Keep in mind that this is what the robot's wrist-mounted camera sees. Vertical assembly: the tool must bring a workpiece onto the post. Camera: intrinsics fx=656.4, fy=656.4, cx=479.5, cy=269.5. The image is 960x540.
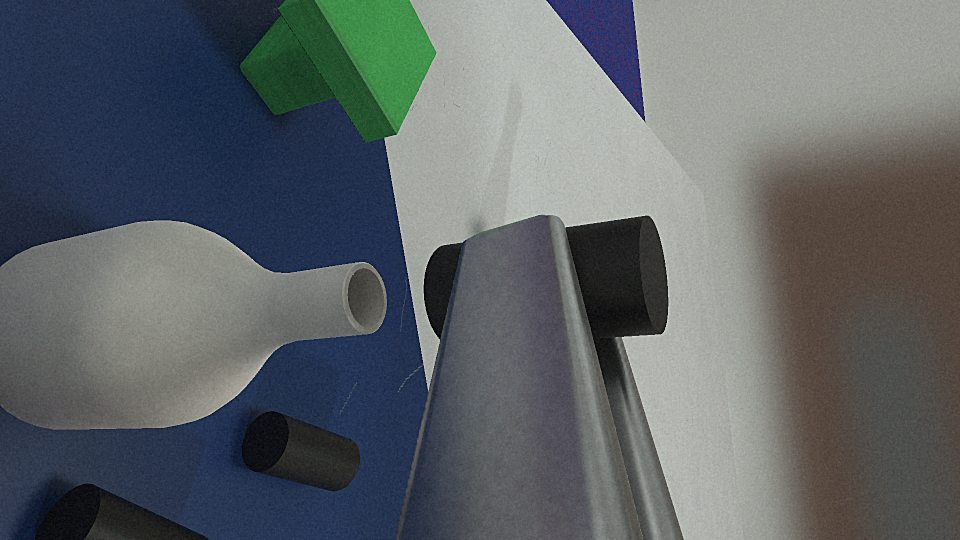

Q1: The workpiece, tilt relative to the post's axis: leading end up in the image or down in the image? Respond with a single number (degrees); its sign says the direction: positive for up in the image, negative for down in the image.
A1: 1

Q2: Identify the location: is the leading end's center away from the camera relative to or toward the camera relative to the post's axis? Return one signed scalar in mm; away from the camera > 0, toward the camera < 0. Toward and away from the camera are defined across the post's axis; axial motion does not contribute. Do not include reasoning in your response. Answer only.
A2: 2

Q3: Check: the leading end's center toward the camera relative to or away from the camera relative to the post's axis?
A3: Away

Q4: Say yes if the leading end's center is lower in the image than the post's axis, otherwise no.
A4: Yes
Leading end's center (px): [450, 296]
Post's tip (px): [366, 297]
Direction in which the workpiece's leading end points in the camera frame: [-0.89, 0.11, 0.45]
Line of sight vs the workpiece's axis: 60°
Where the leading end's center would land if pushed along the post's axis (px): [374, 304]
